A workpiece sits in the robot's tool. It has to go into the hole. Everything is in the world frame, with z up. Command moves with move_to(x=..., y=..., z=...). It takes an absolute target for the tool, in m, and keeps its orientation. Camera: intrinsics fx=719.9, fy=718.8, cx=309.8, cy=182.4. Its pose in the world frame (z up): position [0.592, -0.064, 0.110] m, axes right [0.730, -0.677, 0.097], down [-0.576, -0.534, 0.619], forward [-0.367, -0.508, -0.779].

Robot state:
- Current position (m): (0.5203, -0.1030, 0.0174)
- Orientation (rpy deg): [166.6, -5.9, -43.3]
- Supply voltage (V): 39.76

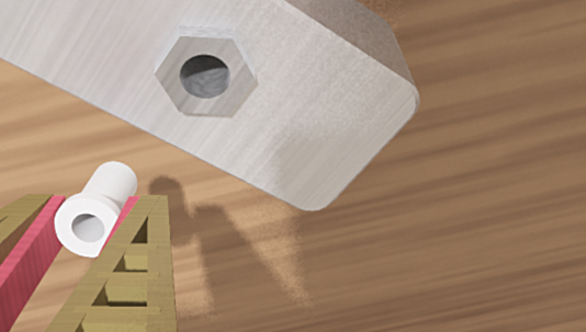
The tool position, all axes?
(0.5203, -0.1030, 0.0174)
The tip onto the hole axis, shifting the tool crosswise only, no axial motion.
move_to(x=0.5465, y=-0.1005, z=0.0174)
